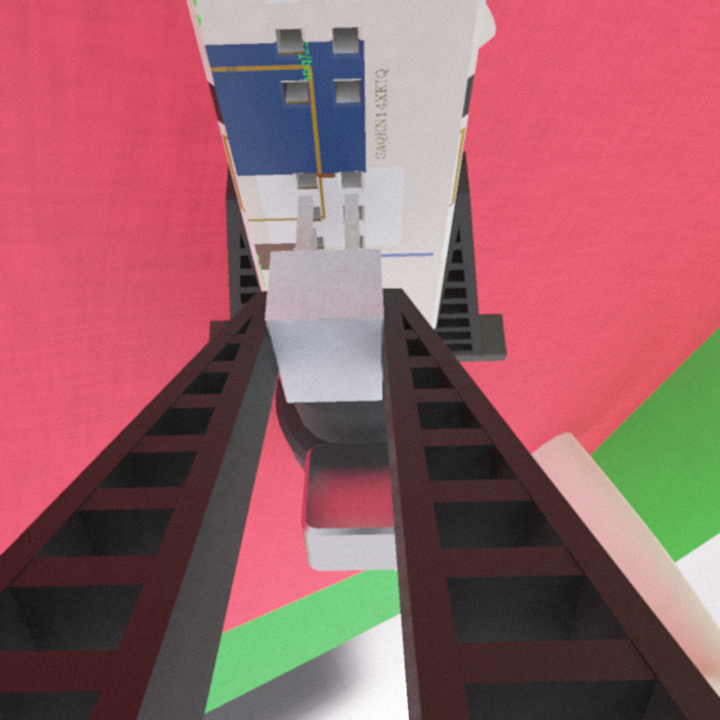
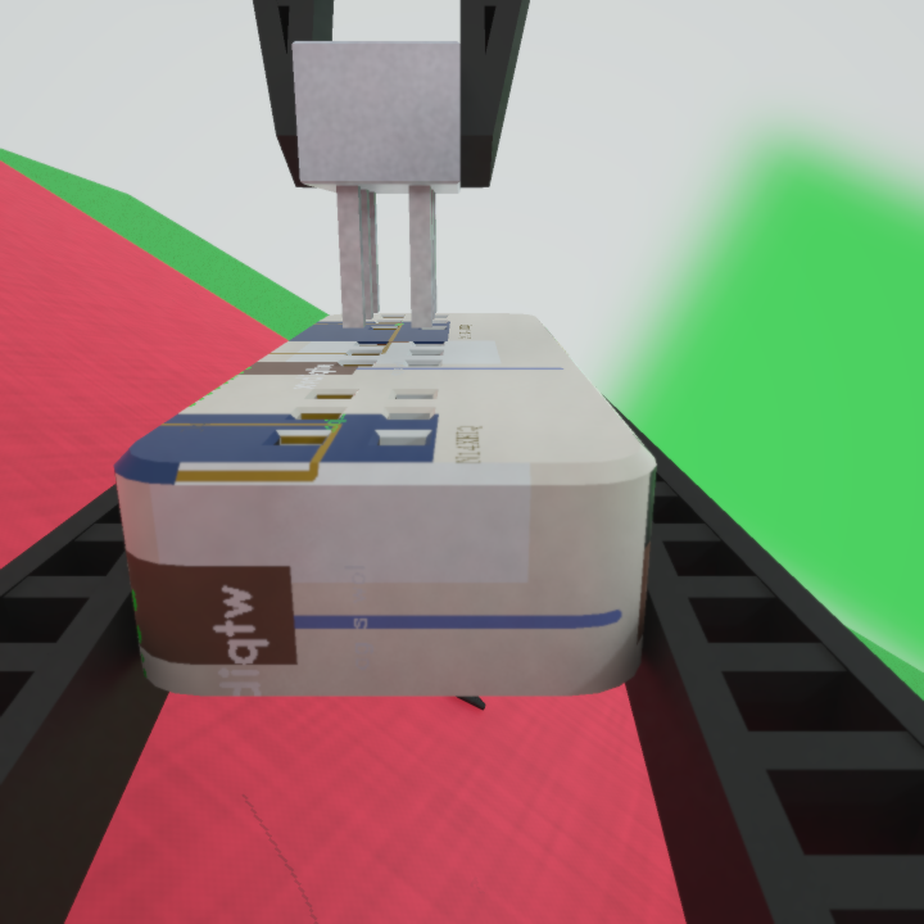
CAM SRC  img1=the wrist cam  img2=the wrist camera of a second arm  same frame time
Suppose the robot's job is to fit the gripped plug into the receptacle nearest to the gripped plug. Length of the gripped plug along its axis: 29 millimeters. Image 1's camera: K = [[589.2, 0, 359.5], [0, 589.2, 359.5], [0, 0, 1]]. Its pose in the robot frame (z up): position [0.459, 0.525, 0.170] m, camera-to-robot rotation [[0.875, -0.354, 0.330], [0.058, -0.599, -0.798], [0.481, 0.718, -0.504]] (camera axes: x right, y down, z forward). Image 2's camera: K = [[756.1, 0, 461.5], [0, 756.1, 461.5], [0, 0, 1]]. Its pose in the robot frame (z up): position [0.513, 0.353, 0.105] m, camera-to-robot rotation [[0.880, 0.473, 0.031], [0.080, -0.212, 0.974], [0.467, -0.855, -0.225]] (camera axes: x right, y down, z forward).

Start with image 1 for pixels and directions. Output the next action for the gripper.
It's lined up and straight, so slide it straight in.
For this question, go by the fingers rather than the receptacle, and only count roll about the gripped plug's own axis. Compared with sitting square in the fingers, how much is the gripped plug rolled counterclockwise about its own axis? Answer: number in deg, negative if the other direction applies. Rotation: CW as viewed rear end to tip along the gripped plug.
0
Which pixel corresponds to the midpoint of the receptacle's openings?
[331, 215]
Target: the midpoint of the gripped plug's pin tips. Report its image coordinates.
[331, 232]
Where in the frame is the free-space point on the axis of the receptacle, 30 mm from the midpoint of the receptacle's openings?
[330, 346]
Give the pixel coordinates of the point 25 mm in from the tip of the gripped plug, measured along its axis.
[330, 343]
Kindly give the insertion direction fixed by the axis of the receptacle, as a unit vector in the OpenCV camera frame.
[-0.02, -0.85, 0.53]
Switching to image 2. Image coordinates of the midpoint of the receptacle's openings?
[395, 352]
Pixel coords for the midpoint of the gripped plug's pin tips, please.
[394, 318]
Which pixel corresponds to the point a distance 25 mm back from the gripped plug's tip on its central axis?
[388, 105]
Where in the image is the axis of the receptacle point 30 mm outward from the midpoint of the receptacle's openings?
[388, 99]
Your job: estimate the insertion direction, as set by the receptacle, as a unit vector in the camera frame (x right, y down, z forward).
[0.00, 0.95, 0.30]
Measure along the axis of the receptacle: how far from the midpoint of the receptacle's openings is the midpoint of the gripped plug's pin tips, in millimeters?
4 mm
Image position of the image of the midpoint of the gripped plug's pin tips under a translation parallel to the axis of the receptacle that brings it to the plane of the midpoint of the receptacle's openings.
[395, 352]
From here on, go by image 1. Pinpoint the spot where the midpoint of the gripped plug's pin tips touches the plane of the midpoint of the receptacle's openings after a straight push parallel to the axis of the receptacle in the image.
[331, 215]
